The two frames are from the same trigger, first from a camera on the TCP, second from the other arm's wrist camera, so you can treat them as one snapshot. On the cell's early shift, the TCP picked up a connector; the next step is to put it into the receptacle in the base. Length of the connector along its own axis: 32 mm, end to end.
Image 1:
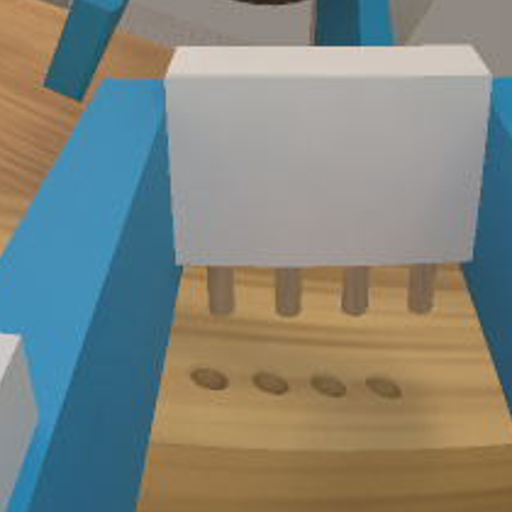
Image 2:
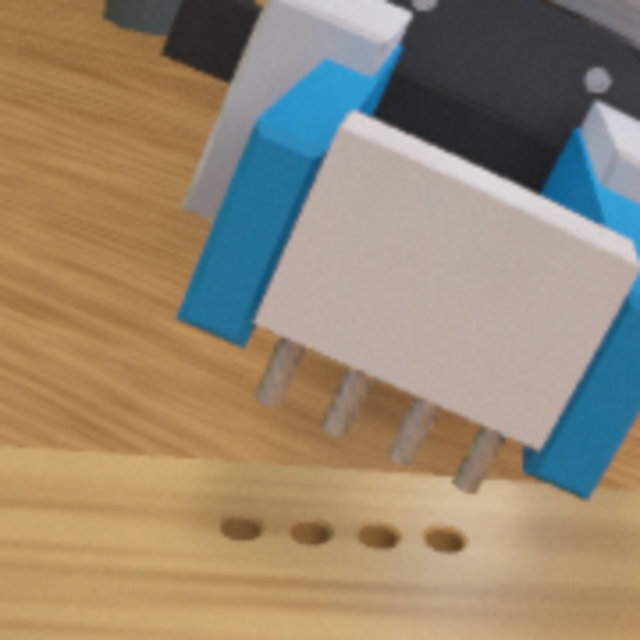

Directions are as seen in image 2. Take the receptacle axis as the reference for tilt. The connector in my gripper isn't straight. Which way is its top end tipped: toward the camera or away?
Away from the camera.
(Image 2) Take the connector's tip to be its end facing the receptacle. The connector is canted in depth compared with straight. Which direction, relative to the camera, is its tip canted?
Toward the camera
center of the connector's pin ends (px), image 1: (321, 309)
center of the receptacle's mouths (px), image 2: (344, 532)
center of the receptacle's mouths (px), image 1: (301, 382)
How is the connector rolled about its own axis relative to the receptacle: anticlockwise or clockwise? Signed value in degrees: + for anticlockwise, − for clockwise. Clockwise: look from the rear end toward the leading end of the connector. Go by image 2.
-13
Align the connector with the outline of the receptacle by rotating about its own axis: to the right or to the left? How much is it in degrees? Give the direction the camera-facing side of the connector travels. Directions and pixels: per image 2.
right, 13 deg
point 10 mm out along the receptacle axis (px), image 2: (355, 461)
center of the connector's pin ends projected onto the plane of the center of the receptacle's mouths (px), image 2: (352, 530)
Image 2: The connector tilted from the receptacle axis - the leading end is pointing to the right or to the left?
left
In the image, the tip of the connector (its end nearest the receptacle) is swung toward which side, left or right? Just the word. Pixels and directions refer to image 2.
left
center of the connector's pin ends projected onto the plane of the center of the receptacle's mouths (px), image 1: (295, 385)
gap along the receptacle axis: 12.1 mm
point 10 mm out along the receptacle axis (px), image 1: (323, 320)
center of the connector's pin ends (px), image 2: (366, 443)
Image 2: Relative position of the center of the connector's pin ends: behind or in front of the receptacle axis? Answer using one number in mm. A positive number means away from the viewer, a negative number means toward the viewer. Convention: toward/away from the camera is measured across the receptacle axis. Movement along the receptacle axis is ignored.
0.8
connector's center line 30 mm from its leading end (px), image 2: (484, 204)
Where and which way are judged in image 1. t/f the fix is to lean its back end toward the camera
false
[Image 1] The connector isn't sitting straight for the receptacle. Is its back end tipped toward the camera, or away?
Toward
